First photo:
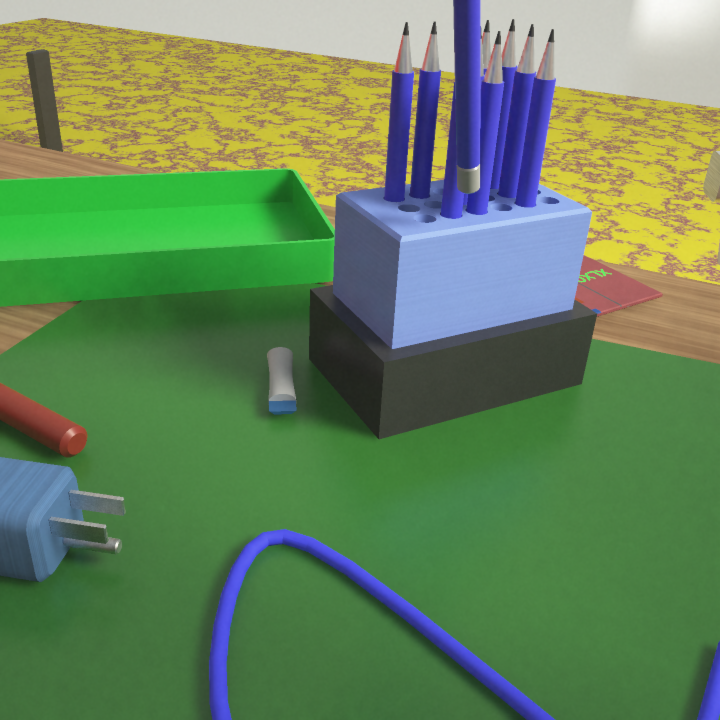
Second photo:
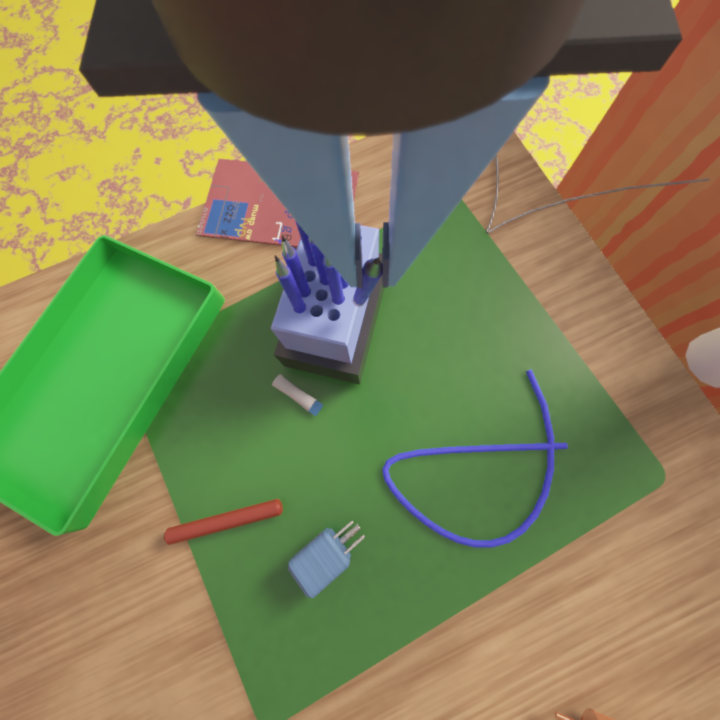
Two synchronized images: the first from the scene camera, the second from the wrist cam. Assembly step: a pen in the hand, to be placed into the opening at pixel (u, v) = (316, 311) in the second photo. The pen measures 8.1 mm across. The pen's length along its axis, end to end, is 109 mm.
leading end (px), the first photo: x=468, y=188
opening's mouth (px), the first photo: x=409, y=208
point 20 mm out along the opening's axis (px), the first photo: x=413, y=157
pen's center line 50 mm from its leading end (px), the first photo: x=467, y=54
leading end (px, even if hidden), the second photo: x=358, y=300
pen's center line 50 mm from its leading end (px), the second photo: x=365, y=287
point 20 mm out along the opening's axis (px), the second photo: x=311, y=298
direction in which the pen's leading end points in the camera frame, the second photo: [-0.05, -0.02, 1.00]
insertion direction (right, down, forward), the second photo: [0.05, 0.26, 0.96]
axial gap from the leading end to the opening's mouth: 0.0161 m
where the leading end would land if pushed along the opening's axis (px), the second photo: x=359, y=310
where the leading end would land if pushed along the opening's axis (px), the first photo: x=463, y=231

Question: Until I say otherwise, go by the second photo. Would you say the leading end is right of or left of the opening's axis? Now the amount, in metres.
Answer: right, 0.0281 m

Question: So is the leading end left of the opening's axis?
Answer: no

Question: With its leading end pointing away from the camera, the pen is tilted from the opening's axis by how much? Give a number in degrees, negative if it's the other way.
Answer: 18

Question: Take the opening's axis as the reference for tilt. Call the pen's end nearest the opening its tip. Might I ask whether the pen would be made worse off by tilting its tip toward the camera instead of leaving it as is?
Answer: No

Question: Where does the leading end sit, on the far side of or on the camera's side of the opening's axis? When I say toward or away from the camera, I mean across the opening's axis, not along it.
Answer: camera's side

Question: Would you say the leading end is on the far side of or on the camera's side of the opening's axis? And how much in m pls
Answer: camera's side, 0.0068 m
